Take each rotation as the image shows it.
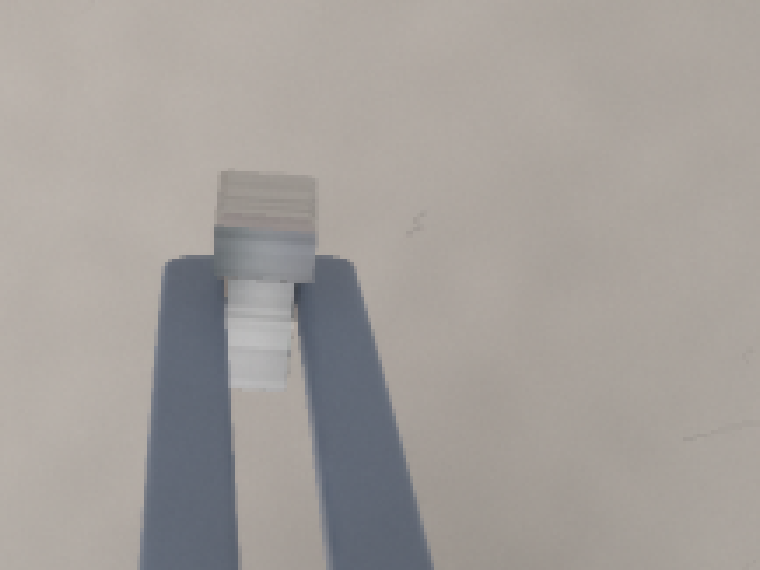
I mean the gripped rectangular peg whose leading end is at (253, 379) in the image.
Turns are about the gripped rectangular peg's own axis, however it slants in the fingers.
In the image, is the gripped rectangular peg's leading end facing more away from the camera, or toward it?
Away
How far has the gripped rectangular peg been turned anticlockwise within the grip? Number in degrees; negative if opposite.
-5
